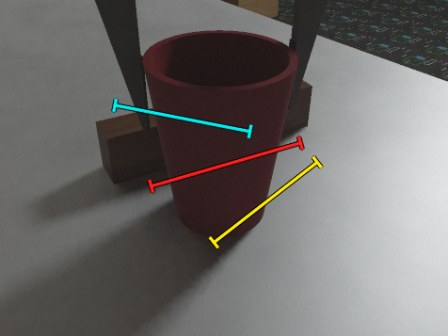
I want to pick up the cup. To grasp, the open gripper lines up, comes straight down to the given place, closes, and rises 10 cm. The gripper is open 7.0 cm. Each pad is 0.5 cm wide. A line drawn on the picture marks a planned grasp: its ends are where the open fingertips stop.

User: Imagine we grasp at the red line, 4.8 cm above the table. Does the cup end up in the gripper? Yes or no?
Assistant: No
